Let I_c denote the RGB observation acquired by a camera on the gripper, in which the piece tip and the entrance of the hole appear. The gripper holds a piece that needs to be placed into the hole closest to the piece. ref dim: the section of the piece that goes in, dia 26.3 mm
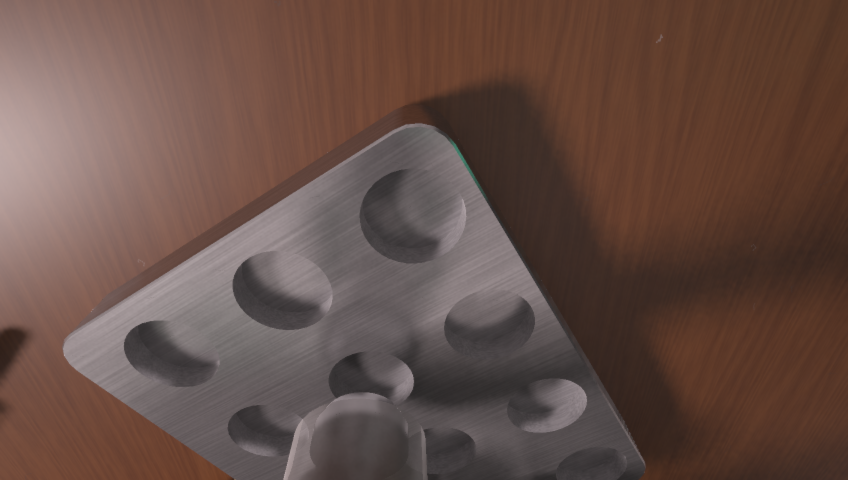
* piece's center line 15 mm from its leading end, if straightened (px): (358, 467)
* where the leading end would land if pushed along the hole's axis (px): (366, 384)
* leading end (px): (362, 418)
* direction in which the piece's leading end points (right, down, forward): [-0.04, -0.50, 0.87]
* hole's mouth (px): (371, 382)
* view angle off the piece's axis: 52°
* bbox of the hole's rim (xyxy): [328, 351, 413, 411]
